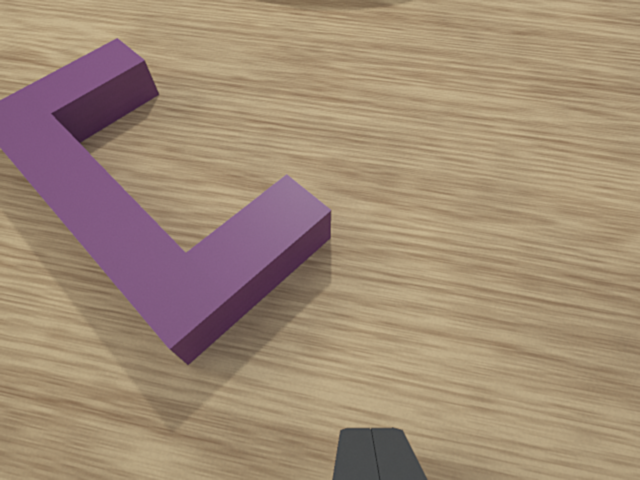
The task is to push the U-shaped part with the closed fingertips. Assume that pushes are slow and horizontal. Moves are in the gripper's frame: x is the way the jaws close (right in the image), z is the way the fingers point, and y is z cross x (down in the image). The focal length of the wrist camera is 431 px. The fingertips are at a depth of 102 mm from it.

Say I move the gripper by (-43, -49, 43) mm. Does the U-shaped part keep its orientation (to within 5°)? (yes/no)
no

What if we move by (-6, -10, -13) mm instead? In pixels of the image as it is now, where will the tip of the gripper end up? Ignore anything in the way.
(346, 432)
